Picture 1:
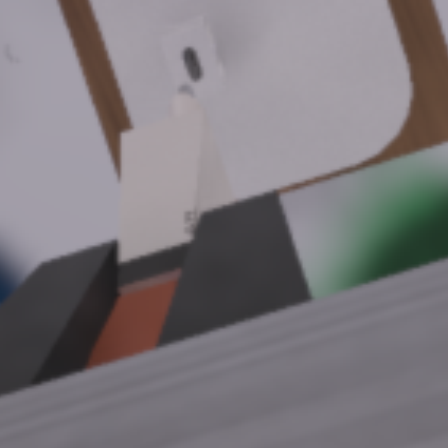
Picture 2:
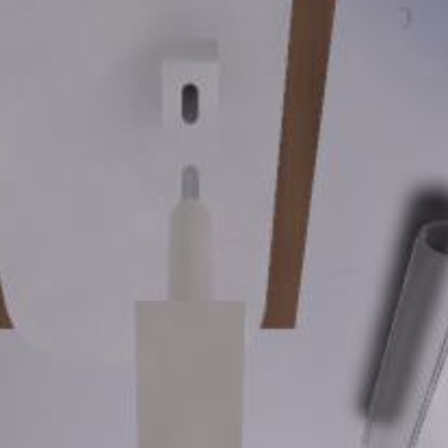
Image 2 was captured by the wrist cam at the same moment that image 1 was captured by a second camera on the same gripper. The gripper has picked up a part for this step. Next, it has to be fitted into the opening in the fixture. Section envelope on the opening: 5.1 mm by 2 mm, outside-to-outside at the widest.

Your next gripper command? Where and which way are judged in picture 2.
It's lined up and straight, so guide it straight in.
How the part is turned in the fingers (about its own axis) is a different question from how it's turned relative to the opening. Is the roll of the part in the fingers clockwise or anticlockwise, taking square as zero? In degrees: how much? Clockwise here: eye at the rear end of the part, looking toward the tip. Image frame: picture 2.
0 degrees
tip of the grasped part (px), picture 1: (189, 100)
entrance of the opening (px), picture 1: (192, 64)
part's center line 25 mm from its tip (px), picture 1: (183, 171)
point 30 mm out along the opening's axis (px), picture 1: (187, 136)
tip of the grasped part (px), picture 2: (190, 184)
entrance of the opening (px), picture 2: (190, 104)
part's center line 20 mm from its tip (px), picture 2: (190, 306)
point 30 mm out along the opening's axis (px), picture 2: (190, 258)
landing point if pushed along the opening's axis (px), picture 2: (190, 105)
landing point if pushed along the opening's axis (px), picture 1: (192, 63)
